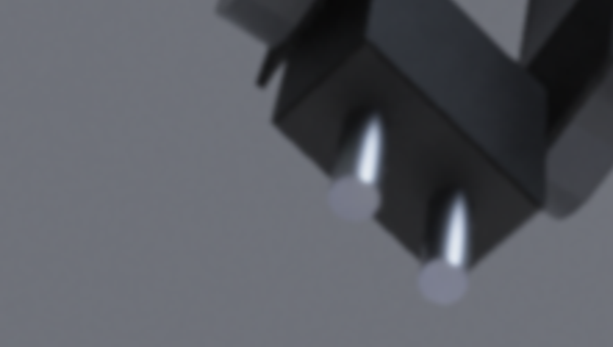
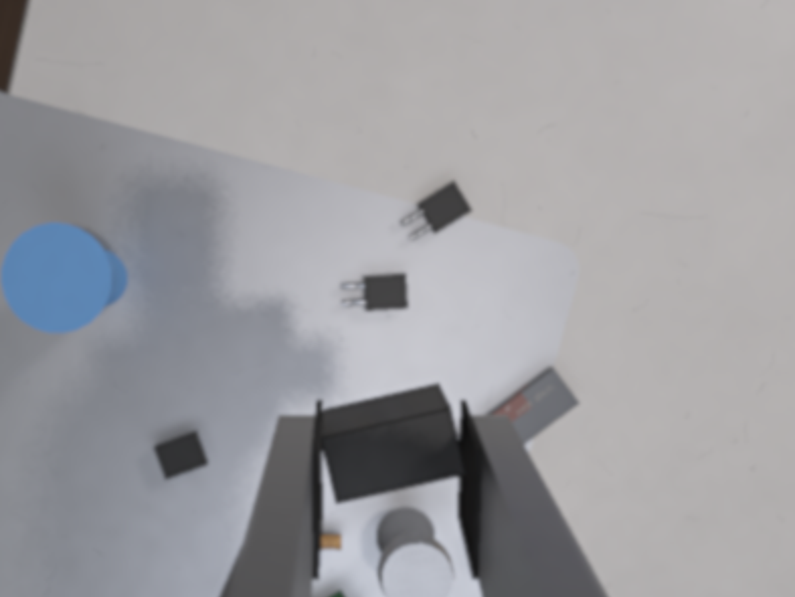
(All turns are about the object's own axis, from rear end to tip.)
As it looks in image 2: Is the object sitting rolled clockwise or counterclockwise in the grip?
Counterclockwise
